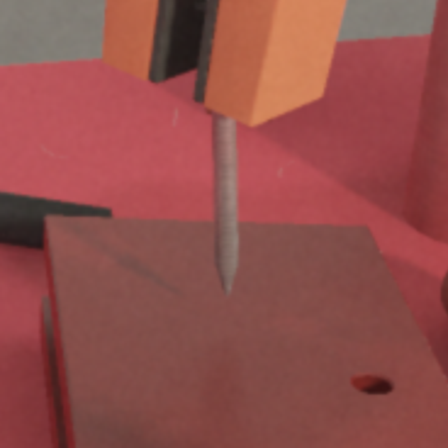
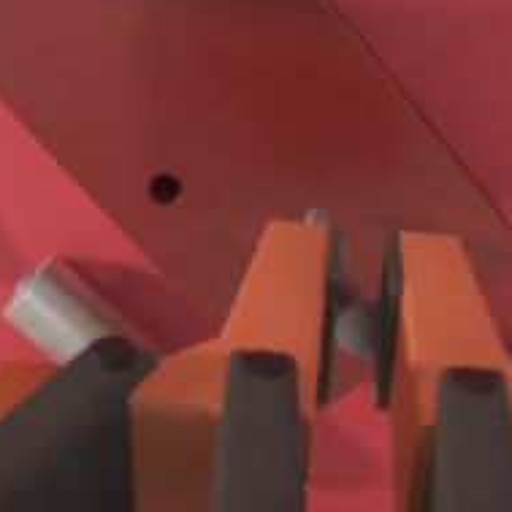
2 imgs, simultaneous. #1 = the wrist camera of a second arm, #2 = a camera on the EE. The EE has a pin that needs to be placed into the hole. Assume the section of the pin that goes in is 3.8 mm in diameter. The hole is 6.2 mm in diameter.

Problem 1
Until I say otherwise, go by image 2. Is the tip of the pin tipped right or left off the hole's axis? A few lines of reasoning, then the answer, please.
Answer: Tip at (311,207)
30 mm back along its center line: (340,275)
If it were straight, that would be at (313,273)
The difference has a component of 26.9 px right
At about 6.42 px/mm, that's 26.9 / 6.42 = 4.2 mm
Its back end leans asin(4.2 / 30) = 8° that way, so its tip points left
Final answer: Left
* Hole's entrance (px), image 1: (372,383)
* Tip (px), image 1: (227,295)
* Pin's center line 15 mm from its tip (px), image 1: (225,206)
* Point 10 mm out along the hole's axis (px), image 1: (381,326)
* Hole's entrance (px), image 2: (165,190)
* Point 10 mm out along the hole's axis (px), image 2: (157,207)
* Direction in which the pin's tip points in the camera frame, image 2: [-0.20, -0.38, 0.90]
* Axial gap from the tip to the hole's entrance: 4.6 mm
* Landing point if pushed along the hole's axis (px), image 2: (311,199)
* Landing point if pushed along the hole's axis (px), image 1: (224,320)
